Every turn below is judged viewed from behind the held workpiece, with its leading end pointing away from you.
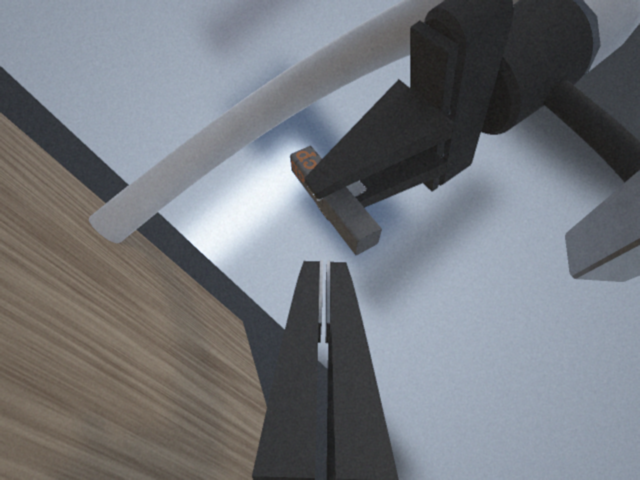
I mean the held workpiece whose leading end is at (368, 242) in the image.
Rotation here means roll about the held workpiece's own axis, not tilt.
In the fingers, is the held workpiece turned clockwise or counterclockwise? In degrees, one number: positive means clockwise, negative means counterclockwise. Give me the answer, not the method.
-16
